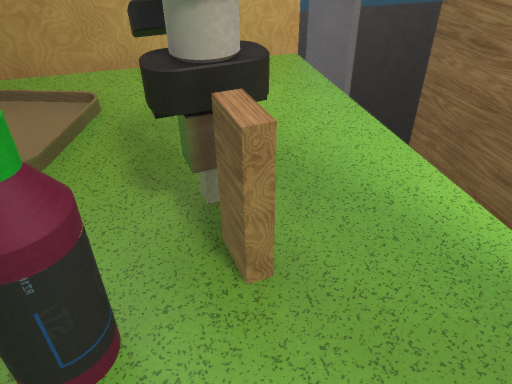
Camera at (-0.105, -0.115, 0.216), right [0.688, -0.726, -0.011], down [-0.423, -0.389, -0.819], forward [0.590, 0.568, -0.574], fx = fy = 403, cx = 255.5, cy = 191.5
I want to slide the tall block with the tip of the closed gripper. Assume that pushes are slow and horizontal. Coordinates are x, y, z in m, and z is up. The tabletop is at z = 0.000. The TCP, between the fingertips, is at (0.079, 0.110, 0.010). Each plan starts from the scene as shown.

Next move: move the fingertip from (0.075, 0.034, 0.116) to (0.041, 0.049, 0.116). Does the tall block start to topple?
Yes

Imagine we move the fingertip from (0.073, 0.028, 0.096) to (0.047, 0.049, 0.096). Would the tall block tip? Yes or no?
Yes
